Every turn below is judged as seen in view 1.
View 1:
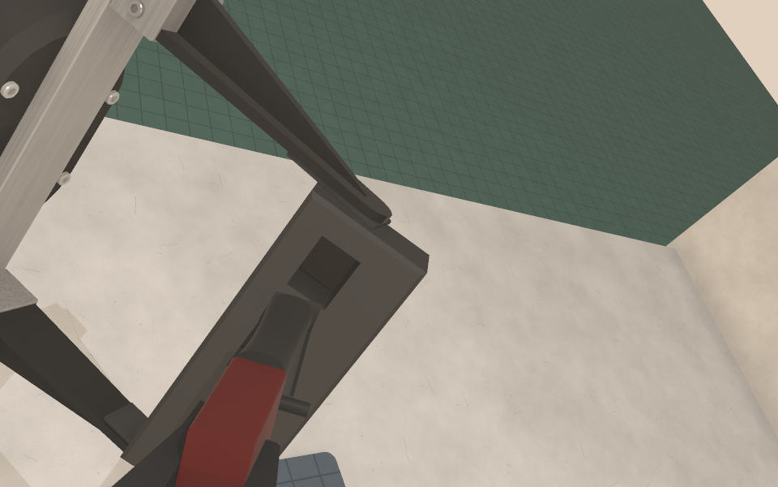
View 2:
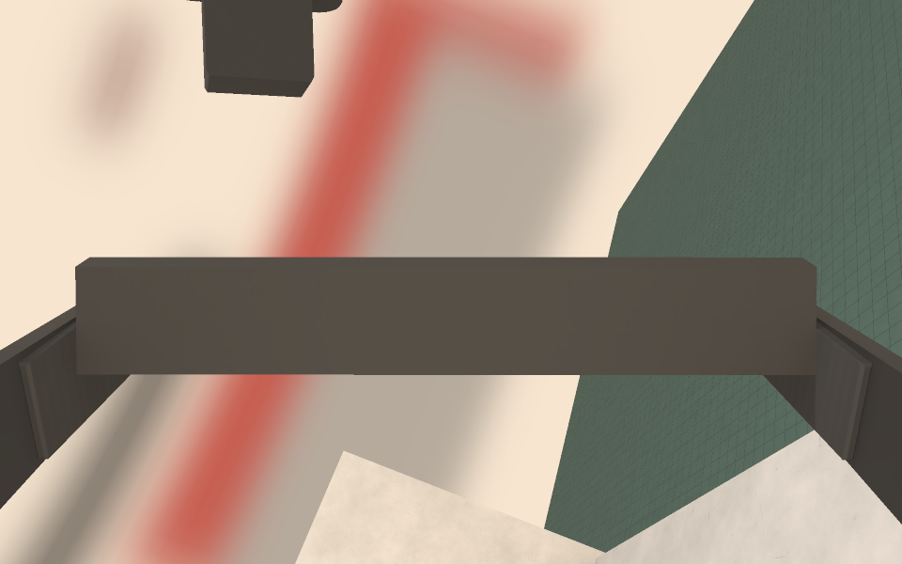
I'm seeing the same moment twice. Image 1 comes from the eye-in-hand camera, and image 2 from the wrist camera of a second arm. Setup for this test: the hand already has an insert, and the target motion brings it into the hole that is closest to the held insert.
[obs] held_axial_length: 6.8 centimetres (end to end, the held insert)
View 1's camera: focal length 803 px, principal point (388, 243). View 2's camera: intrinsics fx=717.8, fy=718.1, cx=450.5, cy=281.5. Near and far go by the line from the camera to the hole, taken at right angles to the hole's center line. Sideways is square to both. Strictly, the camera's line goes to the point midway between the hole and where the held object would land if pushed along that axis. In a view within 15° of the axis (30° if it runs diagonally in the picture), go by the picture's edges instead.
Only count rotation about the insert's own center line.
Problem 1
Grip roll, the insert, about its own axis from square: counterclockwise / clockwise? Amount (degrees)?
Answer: 1° counterclockwise

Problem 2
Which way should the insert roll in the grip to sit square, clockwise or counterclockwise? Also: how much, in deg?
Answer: 1° clockwise
